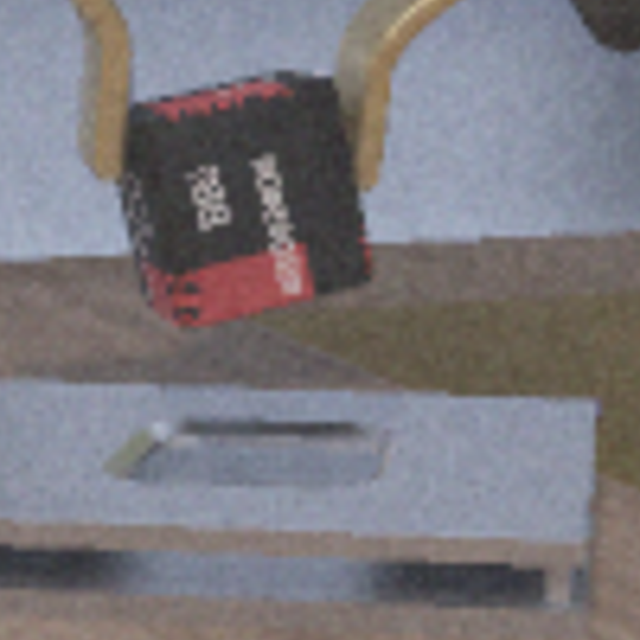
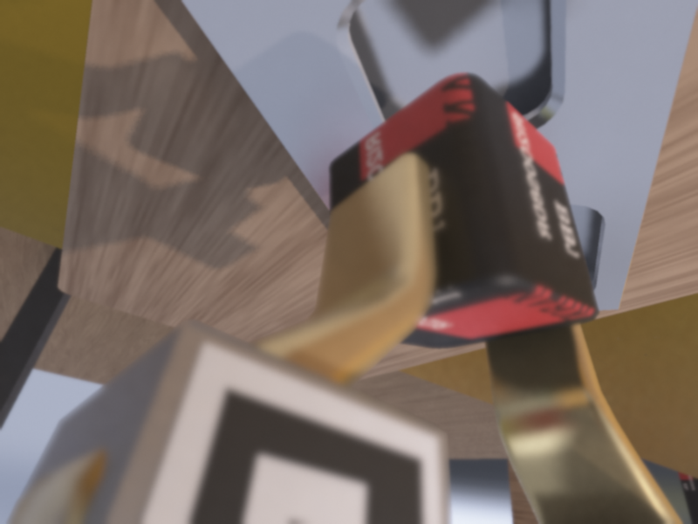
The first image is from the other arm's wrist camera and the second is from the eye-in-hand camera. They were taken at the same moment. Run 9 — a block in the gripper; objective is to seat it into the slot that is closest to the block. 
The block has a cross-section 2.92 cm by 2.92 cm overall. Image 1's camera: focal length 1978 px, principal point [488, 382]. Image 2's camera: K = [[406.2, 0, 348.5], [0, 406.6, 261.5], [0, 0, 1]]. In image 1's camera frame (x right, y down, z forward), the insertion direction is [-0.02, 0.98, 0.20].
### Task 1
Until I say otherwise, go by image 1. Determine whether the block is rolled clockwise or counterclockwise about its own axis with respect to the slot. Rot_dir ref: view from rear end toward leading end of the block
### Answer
Counterclockwise
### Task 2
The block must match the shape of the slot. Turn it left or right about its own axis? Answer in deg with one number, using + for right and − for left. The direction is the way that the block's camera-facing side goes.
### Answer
-25
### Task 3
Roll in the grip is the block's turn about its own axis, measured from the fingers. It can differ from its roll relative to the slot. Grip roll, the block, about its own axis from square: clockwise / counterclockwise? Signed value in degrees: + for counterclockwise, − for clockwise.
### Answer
-1
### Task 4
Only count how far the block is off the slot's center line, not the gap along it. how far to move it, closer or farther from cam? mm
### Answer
closer, 2.6 mm
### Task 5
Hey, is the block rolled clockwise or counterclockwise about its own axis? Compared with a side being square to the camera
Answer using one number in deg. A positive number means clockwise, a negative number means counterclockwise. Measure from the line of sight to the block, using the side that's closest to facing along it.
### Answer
-12
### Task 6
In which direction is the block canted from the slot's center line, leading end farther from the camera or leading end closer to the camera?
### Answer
Farther
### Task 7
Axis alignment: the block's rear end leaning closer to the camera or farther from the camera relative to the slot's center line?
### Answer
Closer
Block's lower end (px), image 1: [258, 292]
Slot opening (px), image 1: [256, 451]
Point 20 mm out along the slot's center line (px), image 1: [255, 314]
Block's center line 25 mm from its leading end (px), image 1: [220, 122]
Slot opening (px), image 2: [453, 73]
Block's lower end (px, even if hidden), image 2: [439, 159]
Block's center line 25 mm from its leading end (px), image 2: [458, 299]
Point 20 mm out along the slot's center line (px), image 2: [454, 144]
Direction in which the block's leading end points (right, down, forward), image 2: [-0.03, -0.93, 0.38]
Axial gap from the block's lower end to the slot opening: 22.8 mm
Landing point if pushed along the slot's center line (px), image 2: [440, 77]
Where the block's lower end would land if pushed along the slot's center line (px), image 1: [259, 447]
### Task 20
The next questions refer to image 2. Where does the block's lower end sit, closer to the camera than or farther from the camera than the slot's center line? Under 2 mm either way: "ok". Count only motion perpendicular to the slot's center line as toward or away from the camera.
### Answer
ok
